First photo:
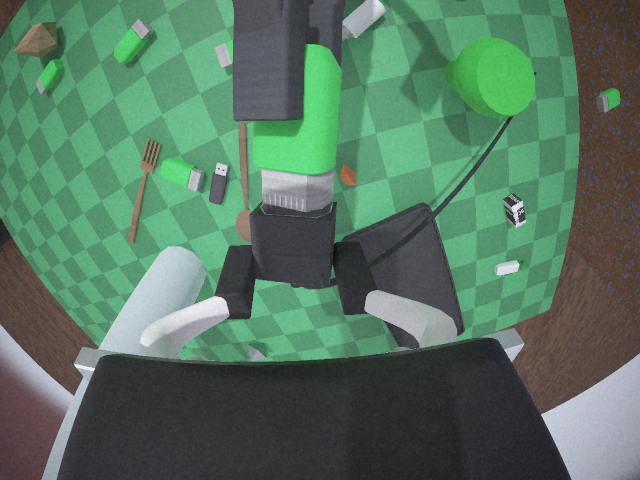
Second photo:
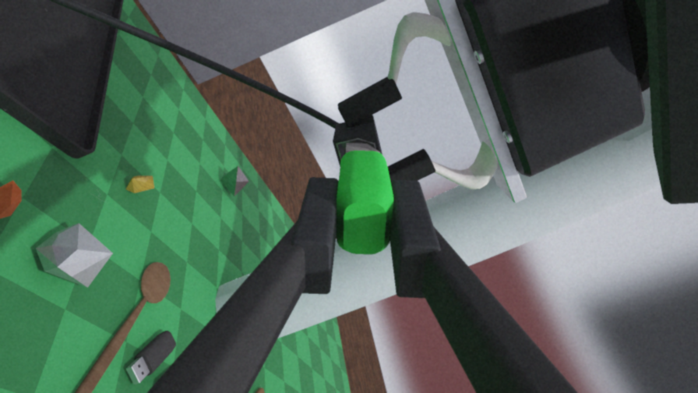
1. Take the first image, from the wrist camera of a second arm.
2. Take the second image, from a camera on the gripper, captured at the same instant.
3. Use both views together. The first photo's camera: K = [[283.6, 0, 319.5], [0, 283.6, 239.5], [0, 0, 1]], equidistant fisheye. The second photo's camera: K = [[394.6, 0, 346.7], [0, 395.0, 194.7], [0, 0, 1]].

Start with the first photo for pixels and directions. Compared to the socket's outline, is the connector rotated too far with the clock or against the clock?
with
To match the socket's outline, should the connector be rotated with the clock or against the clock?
against
